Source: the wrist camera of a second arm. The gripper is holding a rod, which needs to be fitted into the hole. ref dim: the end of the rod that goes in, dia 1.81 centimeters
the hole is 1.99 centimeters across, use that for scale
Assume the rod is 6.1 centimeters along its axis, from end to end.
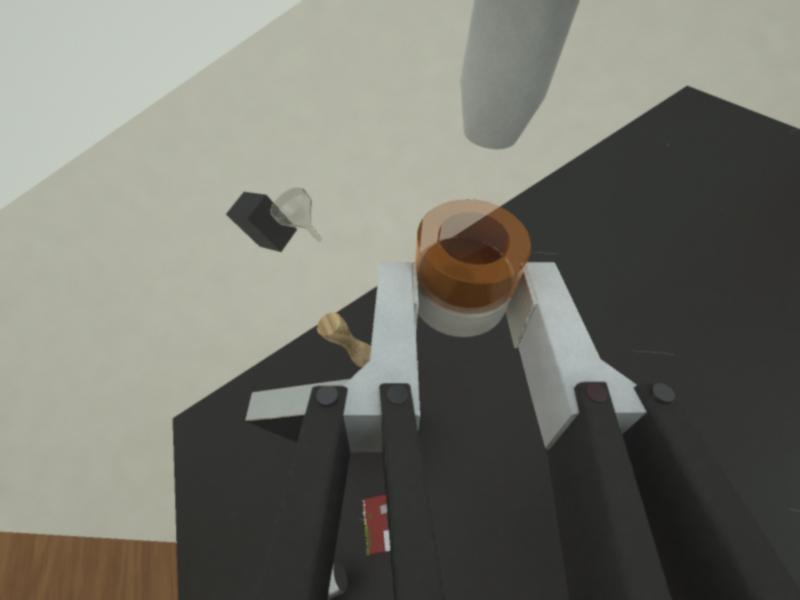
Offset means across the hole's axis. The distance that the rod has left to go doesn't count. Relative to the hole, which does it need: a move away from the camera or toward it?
toward
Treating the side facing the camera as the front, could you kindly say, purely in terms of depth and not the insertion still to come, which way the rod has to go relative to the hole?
Toward the front
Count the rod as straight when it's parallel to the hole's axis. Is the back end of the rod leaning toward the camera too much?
No
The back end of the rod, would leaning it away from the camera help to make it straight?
No
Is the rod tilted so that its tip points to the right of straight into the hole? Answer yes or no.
no
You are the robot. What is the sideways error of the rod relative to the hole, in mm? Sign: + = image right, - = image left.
-2 mm
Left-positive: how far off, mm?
2 mm
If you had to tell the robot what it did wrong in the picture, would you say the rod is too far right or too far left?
I'd say it's too far left.
